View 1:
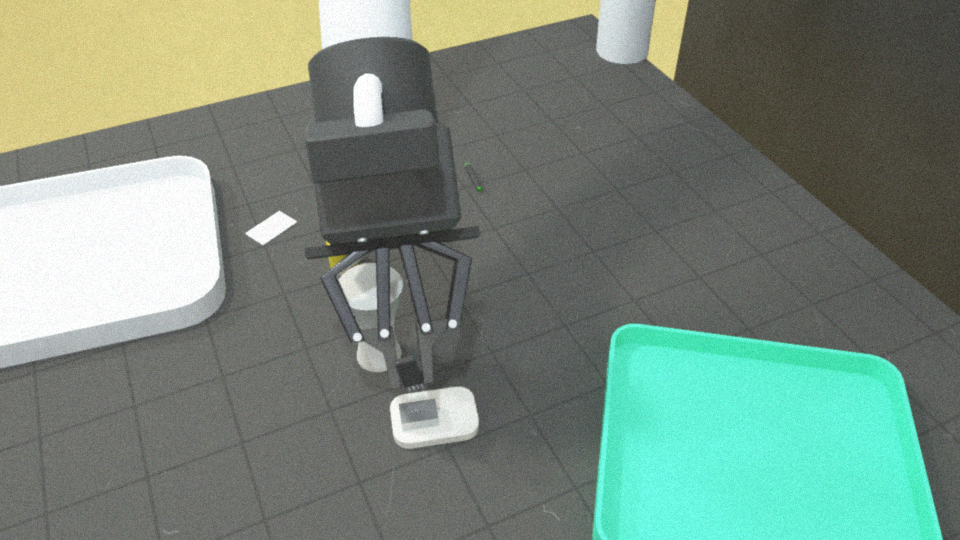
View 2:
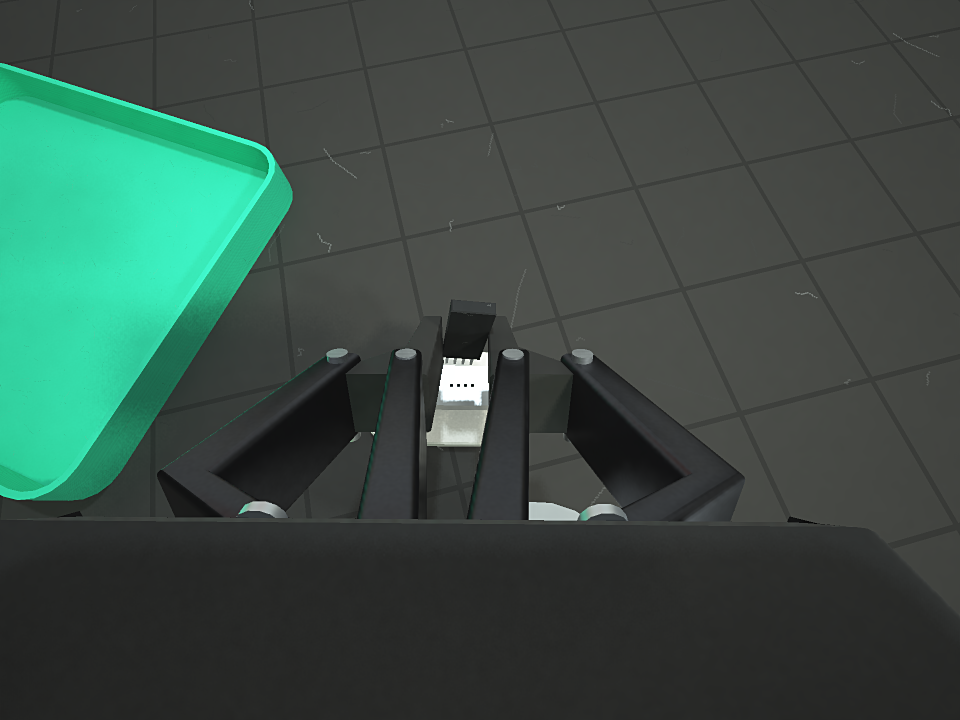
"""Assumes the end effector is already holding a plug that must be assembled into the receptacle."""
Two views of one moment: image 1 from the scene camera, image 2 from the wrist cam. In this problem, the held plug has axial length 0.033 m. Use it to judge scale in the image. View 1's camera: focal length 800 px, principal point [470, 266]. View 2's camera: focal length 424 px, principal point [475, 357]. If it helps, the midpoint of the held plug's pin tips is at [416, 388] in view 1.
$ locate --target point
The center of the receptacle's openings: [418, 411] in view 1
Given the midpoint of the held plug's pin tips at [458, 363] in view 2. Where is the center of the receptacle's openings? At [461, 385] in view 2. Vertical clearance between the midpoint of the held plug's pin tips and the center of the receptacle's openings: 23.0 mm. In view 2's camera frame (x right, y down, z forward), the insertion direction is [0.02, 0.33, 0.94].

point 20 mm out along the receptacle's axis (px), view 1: [416, 390]
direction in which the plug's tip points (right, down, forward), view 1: [0.15, 0.60, 0.78]
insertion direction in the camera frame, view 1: [0.01, 0.72, 0.70]
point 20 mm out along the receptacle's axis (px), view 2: [459, 368]
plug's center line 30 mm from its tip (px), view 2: [472, 312]
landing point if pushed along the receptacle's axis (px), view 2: [461, 383]
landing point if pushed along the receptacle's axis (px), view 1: [418, 412]

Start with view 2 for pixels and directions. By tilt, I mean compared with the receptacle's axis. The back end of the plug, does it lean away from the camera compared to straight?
Yes

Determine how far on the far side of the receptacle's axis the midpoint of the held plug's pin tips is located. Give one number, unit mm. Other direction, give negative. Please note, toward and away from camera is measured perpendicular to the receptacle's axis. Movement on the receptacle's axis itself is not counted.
0.8

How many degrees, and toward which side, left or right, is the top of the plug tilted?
10 degrees, right

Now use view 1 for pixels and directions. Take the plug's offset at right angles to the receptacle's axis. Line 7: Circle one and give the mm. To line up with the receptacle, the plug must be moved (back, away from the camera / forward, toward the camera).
Back, away from the camera, 0.8 mm
